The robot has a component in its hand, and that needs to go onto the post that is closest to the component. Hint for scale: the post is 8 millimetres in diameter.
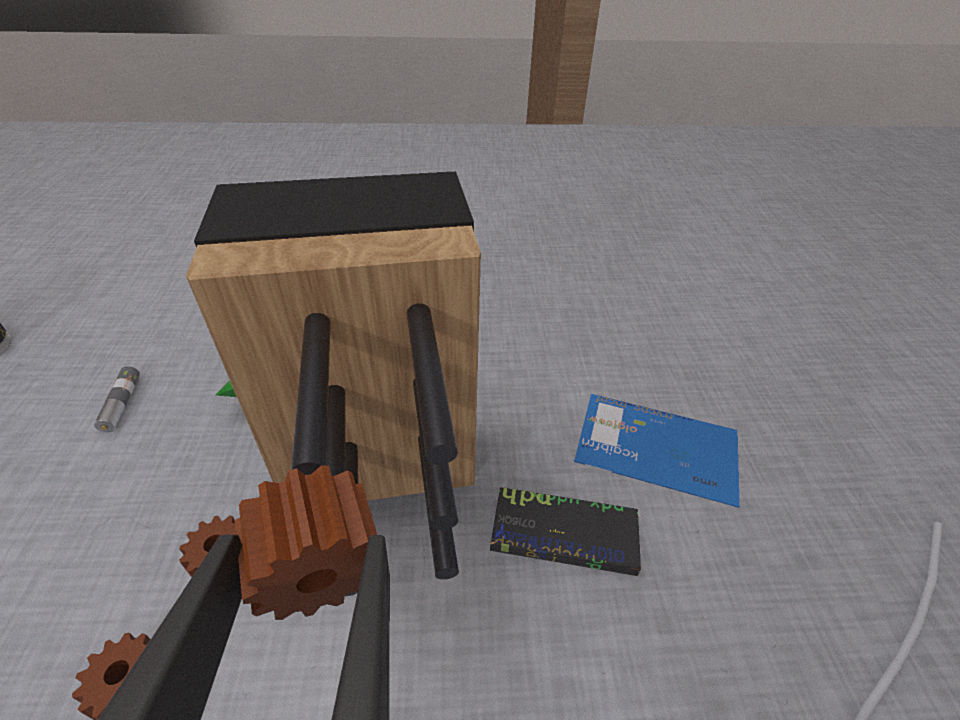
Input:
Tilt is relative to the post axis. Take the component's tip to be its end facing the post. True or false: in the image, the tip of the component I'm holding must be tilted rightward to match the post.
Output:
True
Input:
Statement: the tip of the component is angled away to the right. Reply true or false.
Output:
false
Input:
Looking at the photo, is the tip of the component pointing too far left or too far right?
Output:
It's pointing too far left.
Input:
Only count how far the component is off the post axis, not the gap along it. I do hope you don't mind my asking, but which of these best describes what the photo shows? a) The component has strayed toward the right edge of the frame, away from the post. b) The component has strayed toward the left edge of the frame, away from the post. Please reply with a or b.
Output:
b
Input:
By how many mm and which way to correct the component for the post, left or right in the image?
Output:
0.9 mm right
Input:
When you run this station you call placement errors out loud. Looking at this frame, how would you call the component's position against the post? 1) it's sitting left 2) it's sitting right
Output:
1
